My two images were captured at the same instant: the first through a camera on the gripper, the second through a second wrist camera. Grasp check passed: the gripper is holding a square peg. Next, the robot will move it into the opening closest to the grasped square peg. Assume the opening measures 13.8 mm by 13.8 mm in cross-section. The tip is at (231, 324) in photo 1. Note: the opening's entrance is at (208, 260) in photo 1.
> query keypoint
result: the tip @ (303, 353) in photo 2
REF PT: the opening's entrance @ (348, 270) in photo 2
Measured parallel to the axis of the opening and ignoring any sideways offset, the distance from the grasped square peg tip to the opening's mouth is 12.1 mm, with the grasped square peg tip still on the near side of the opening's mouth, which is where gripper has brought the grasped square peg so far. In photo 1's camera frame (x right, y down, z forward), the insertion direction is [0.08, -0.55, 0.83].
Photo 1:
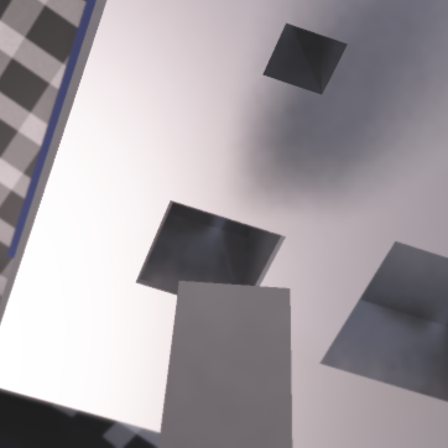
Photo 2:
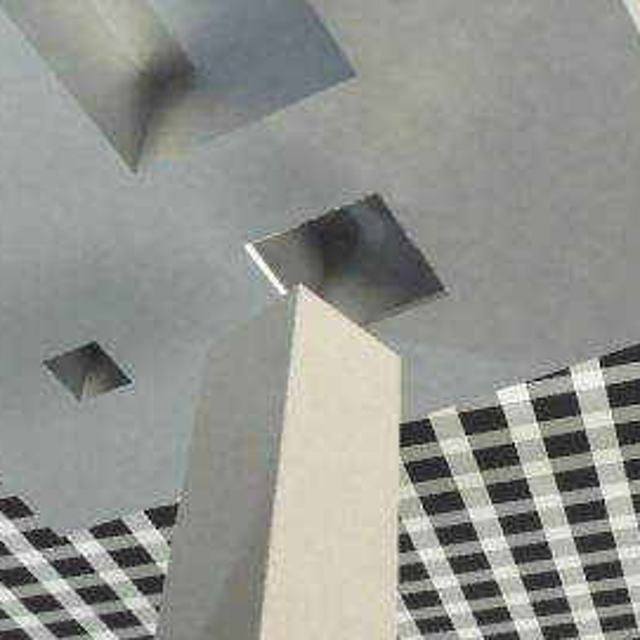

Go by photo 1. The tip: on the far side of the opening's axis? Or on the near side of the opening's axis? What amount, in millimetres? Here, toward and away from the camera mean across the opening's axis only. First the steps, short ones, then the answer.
Photo 1: tip at (231, 324), opening at (208, 260)
Photo 2: tip at (303, 353), opening at (348, 270)
Let g be the gap along the axis, d the offset away from photo 1's camera, and s the offset to the right in photo 1
s ≈ 3.4 mm
In photo 1 it looks 6.8 mm out along the axis: 0.69 g + 0.72 d - 0.01 s = 6.8
In photo 2 it looks 7.4 mm out along the axis: 0.67 g - 0.52 d - 0.52 s = 7.4
Solving: g = 12.1 mm, d = -2.1 mm
So: 2.1 mm to the near side
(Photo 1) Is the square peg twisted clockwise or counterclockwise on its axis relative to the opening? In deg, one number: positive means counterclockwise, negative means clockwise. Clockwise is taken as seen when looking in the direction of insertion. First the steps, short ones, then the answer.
Across its tip, its midline runs from (178, 321) to (286, 328)
Matched to the opening, that would run from (180, 309) to (282, 339)
So it's rolled about 17° counterclockwise
So: 17
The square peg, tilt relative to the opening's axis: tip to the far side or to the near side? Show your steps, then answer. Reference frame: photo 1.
If it were straight, the square peg would be seen about 47° from end-on
It's seen about 45° from end-on
Its rear end leans 47 - 45 = 2° to the near side, so its tip points to the far side
So: Far side
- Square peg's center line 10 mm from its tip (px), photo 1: (228, 395)
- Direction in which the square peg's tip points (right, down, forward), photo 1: [0.06, -0.52, 0.85]
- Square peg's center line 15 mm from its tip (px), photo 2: (288, 495)
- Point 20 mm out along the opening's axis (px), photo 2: (345, 433)
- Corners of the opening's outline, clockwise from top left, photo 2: (250, 247), (377, 195), (444, 293), (321, 339)
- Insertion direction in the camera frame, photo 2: [0.08, -0.55, 0.83]
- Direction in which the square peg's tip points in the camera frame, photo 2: [0.11, -0.56, 0.82]
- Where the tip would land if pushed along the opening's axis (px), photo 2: (308, 261)
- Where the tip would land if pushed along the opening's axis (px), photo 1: (237, 250)
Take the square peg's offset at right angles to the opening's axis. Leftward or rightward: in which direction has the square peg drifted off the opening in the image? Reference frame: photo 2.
Leftward
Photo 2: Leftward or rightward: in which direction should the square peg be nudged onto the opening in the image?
Rightward
